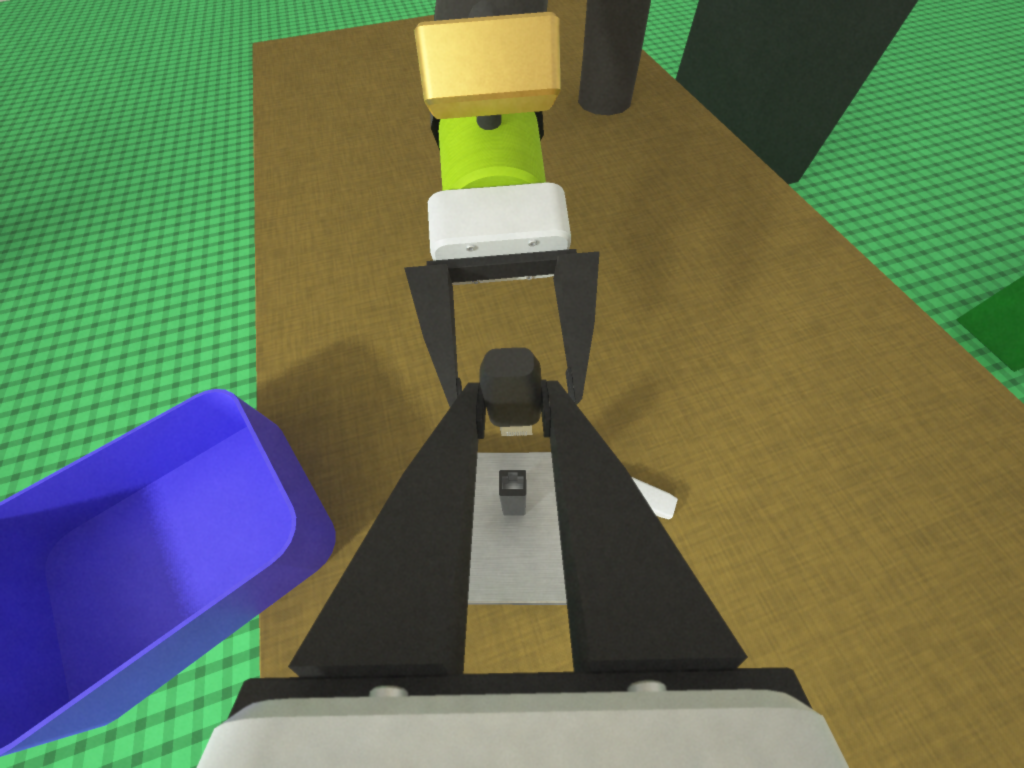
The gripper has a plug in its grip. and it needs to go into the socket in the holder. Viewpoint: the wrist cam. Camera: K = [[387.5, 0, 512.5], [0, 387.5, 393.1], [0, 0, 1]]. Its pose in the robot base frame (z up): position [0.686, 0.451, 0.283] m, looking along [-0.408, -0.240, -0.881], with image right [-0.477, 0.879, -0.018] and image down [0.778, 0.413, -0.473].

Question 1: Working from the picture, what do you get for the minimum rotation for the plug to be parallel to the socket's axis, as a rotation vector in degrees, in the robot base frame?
[-2, -1, 0]

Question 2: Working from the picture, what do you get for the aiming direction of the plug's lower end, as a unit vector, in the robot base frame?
[-0.02, 0.03, -1.00]

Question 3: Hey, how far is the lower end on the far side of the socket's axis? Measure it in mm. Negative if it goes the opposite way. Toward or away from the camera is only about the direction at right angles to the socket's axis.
0.5

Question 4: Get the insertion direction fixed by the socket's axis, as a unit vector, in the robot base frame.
[0.00, 0.00, -1.00]

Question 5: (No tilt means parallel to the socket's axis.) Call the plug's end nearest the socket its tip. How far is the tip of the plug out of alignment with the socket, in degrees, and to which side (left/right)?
2 degrees, right

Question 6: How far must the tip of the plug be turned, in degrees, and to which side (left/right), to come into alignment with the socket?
2 degrees, left

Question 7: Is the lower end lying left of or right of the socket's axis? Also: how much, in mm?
Right, 3.0 mm
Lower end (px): [516, 427]
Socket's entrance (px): [512, 482]
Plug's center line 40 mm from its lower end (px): [510, 374]
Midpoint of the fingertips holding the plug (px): [513, 389]
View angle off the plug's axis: 23°
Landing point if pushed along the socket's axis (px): [518, 481]
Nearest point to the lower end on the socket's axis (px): [508, 429]
